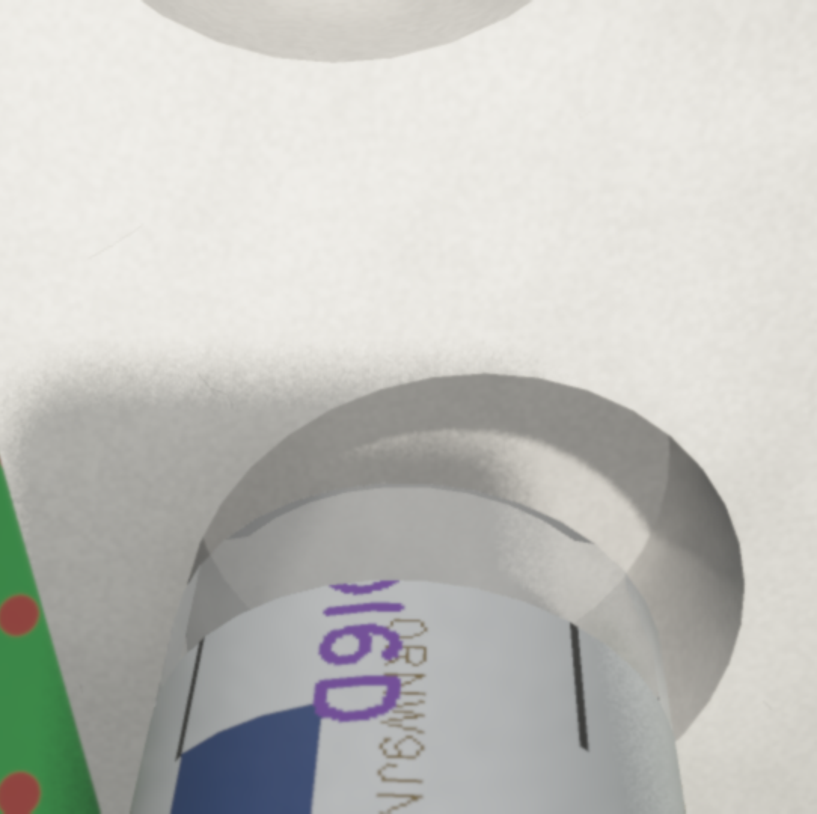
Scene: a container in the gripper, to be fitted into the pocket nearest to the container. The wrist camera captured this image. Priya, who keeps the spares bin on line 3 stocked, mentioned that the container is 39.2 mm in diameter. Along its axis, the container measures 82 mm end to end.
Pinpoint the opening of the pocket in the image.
(462, 623)

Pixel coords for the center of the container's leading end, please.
(412, 653)

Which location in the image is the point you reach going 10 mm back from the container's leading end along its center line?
(408, 748)

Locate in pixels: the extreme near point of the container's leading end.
(371, 489)

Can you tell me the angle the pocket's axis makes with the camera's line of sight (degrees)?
37°

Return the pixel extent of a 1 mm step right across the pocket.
12.0

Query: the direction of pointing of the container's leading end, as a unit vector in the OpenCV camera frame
[0.12, -0.59, 0.80]

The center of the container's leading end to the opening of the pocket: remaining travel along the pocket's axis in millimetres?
4 mm

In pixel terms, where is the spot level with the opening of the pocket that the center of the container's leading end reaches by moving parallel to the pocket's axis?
(407, 626)

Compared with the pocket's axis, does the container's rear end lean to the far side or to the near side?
Far side

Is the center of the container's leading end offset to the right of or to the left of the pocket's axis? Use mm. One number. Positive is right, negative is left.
-5

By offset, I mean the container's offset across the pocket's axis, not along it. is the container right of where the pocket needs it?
no

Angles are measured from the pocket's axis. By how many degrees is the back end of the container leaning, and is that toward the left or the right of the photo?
9°, toward the left.

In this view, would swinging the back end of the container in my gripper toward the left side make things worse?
Yes
